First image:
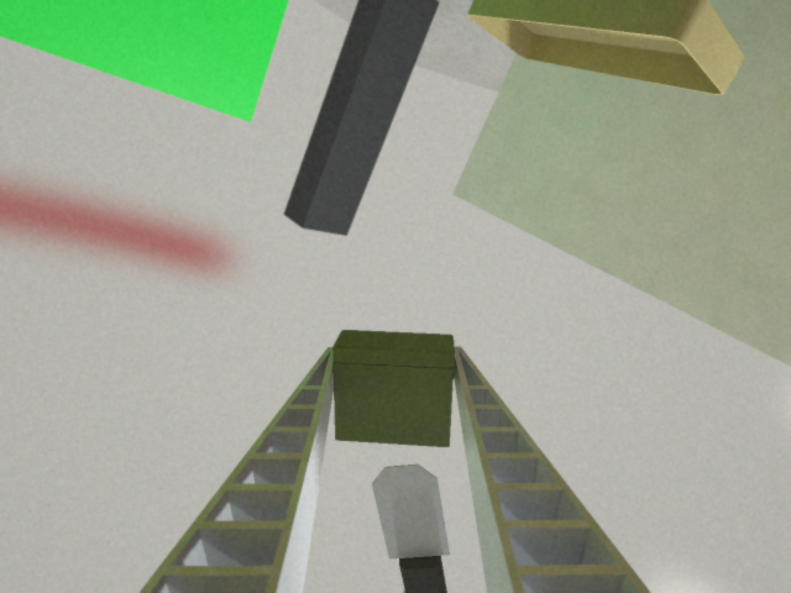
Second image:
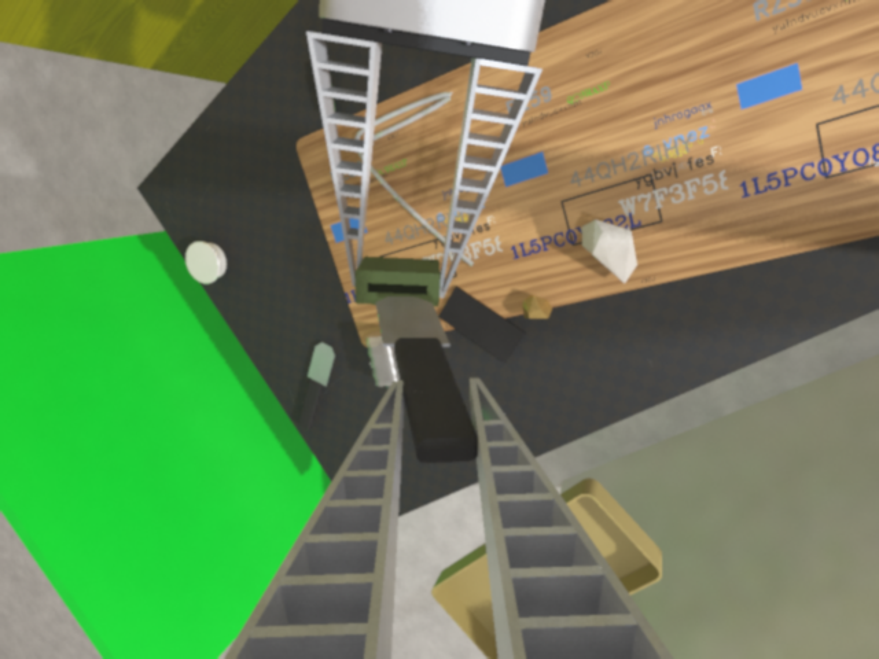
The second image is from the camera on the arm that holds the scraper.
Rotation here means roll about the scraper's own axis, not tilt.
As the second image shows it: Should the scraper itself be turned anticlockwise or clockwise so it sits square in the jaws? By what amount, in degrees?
6° anticlockwise
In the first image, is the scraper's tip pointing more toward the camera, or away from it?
toward
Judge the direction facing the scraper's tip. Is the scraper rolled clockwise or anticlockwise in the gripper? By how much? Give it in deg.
6° anticlockwise
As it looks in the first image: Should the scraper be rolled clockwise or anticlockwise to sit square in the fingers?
clockwise
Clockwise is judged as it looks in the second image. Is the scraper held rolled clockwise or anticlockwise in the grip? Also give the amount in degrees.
6° clockwise
